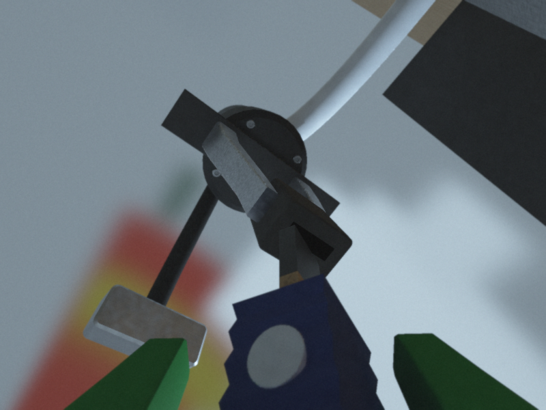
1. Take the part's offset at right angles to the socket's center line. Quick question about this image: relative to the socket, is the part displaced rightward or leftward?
It's displaced leftward.

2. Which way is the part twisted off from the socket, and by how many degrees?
Clockwise, 24°

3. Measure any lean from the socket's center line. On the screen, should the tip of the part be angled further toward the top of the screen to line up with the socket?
No

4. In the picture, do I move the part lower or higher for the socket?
Move it lower in the picture.

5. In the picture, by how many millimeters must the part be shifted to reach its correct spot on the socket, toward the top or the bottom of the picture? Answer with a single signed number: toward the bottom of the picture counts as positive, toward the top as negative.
+3 mm

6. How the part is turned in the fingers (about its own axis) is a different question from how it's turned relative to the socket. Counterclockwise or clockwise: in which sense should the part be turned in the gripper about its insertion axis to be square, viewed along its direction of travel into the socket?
Clockwise

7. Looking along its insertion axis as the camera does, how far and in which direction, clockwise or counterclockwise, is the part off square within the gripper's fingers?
It's 24° counterclockwise off square in the fingers.

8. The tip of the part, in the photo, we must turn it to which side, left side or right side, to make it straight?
left

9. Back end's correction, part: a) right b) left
a

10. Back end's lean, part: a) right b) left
b
